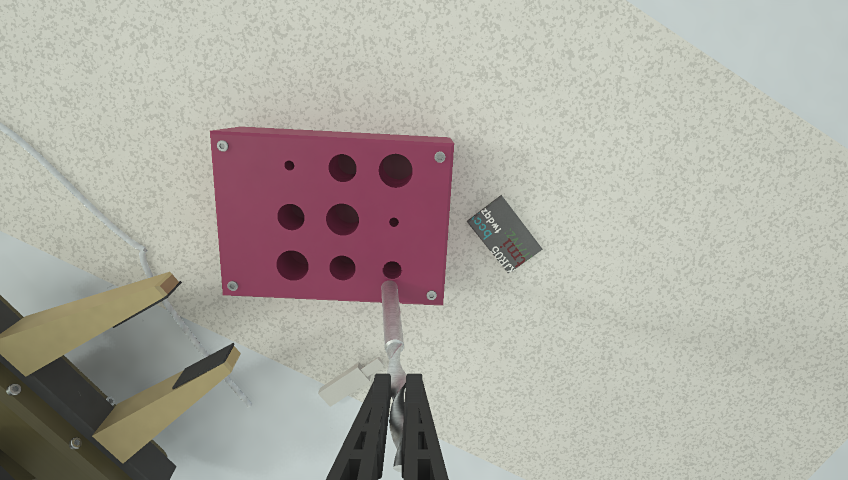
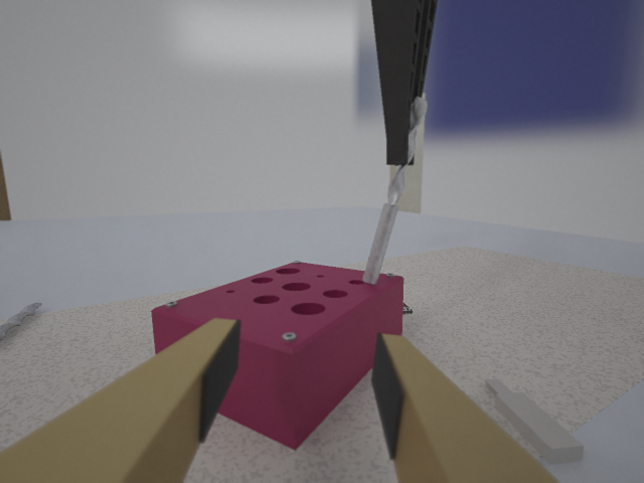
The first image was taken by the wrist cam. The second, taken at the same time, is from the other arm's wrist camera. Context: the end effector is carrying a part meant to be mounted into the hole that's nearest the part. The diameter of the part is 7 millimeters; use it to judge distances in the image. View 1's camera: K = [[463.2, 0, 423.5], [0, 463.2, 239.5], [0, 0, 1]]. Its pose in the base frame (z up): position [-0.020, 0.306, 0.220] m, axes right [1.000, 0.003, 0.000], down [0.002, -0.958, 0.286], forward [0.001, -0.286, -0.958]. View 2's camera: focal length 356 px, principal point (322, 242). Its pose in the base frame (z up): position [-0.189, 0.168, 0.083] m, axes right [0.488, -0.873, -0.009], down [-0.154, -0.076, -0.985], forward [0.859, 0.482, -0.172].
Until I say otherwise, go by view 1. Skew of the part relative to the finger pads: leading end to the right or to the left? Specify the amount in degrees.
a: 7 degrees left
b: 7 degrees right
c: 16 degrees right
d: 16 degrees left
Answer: a

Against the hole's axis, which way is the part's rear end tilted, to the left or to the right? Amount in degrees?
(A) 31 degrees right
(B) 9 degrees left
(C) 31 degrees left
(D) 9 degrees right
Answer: D

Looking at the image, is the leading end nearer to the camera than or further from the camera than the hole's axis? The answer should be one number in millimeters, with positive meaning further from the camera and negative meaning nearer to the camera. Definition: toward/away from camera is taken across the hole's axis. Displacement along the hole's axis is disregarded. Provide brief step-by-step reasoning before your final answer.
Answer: View 1: leading end at (389, 286), hole at (392, 270)
View 2: leading end at (369, 282), hole at (357, 282)
Let g be the gap along the axis, d the offset away from view 1's camera, and s the offset to the right in view 1
s ≈ -0.1 mm
In view 1 it looks 6.9 mm out along the axis: 0.35 g + 0.94 d = 6.9
In view 2 it looks -0.3 mm out along the axis: 0.96 g - 0.16 d + 0.23 s = -0.3
Solving: g = 0.9 mm, d = 7.0 mm
Answer: 7.0

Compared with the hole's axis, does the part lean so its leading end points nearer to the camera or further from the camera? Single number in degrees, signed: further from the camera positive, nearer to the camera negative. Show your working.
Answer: If it were straight, the part would be seen about 23° from end-on
It's seen about 35° from end-on
Its rear end leans 35 - 23 = 12° further from the camera, so its leading end points nearer to the camera
Answer: -12

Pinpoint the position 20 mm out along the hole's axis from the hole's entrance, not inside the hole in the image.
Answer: (388, 288)

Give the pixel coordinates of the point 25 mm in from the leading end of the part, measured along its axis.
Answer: (392, 323)

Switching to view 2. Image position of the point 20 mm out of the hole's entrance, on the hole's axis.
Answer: (357, 241)

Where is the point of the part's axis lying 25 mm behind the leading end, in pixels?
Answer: (383, 232)

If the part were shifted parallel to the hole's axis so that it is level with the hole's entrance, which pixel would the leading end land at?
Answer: (369, 284)

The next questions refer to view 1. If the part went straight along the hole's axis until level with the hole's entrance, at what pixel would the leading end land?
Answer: (389, 285)
